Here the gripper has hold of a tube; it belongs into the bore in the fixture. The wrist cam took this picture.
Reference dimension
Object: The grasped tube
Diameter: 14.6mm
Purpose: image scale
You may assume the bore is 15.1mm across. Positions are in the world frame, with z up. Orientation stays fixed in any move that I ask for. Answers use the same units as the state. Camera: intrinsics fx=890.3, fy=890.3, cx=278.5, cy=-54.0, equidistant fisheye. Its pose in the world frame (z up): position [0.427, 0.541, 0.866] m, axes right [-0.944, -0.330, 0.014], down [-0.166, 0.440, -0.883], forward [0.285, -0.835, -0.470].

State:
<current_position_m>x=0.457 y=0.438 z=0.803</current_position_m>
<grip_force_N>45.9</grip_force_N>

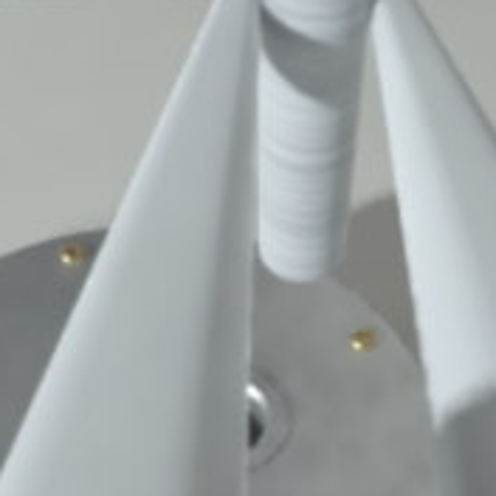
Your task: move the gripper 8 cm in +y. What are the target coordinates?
x=0.457 y=0.518 z=0.803
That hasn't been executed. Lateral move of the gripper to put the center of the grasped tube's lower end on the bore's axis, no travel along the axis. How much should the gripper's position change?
x=0.006 y=0.023 z=0.000
